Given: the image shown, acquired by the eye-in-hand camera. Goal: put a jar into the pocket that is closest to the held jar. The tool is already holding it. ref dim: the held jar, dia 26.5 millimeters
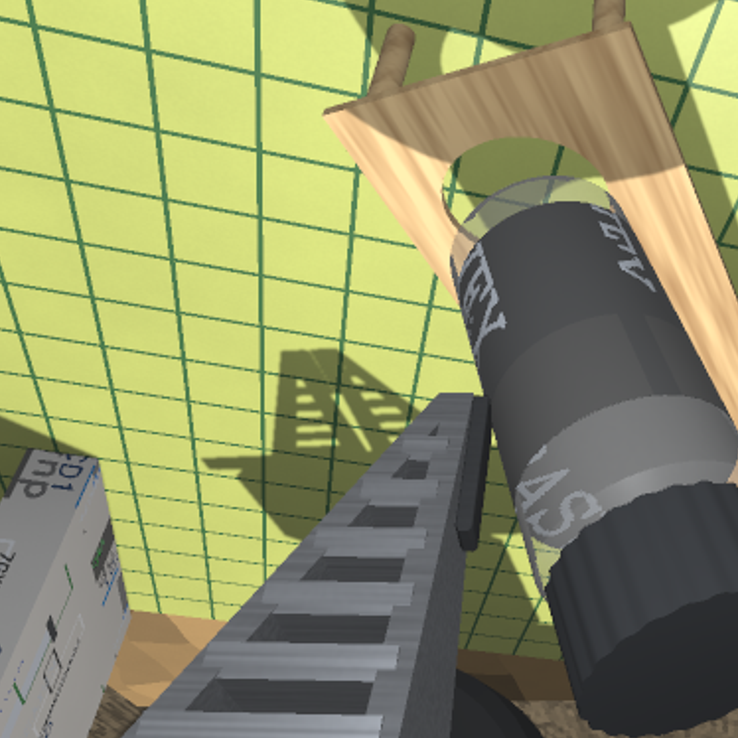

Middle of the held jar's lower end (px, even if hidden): (538, 243)
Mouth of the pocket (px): (526, 202)
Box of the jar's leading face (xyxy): [462, 179, 611, 302]
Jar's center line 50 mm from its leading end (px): (647, 521)
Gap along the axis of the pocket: 17.9 mm
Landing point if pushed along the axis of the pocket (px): (546, 162)
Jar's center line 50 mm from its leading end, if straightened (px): (504, 568)
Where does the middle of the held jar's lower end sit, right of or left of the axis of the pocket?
Right
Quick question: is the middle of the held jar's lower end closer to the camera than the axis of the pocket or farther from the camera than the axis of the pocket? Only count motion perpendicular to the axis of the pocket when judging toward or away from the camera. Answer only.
Closer
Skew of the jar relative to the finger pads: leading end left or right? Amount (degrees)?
Left, 18 degrees
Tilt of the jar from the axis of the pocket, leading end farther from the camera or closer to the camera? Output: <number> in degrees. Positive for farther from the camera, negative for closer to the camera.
10
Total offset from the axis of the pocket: 9.5 mm
